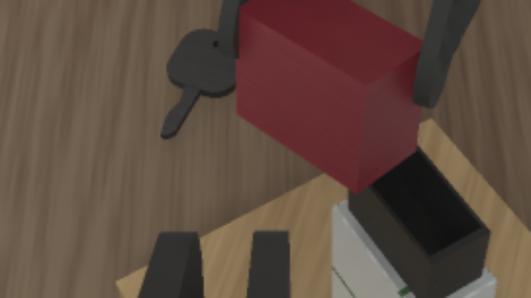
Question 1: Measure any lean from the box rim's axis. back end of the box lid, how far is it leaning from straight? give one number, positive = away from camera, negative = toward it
+13°
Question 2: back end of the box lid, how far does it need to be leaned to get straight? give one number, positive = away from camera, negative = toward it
-13°
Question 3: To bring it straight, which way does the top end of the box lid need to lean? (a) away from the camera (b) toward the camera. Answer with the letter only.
b
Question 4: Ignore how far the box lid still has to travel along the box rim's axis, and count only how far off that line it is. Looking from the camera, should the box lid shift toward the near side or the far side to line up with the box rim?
Near side
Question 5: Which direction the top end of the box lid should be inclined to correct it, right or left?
It should be inclined to the left.
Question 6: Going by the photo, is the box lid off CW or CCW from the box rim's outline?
It's off 15° CCW.
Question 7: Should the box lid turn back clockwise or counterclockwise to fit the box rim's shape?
clockwise
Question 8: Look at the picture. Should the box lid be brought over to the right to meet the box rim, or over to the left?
right
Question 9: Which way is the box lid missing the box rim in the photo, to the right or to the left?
It's missing it to the left.
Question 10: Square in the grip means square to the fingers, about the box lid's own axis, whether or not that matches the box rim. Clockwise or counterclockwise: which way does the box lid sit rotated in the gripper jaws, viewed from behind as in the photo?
Clockwise
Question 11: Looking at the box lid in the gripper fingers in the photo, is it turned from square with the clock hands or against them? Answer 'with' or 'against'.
with
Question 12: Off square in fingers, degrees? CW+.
+23°
